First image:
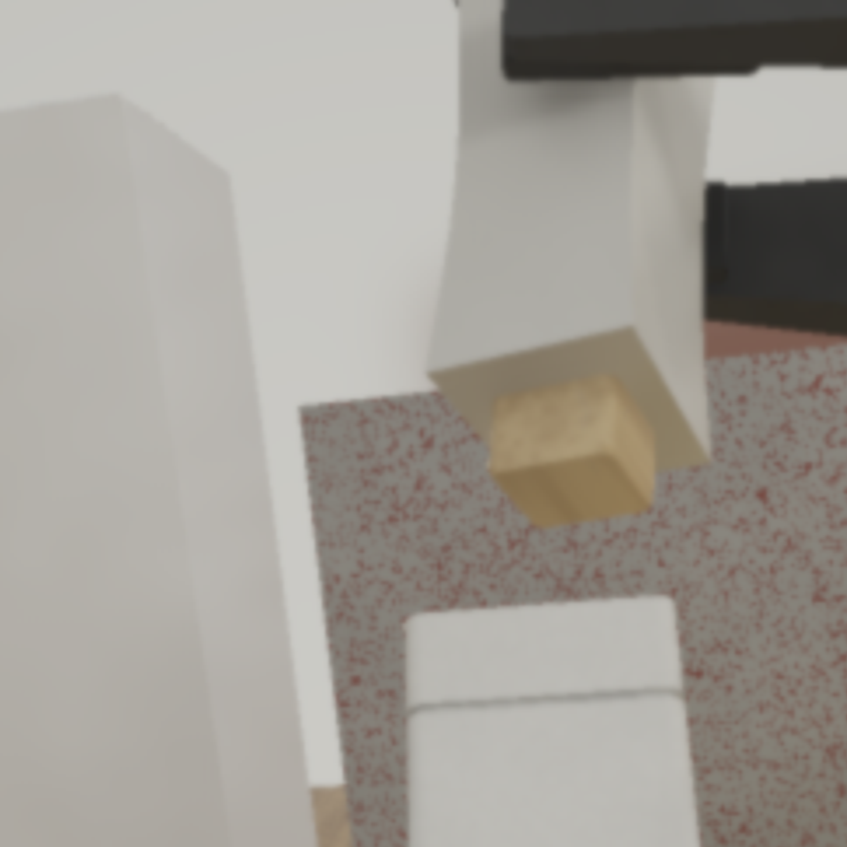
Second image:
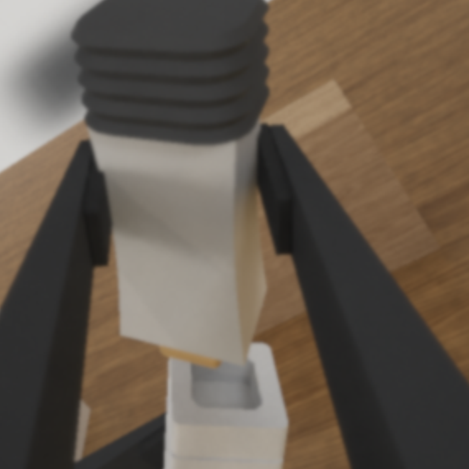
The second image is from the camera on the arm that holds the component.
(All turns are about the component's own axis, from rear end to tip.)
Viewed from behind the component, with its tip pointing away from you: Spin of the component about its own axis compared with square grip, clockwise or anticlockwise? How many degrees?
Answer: Clockwise, 21°
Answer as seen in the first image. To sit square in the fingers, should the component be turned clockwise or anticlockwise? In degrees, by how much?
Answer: Clockwise, 21°
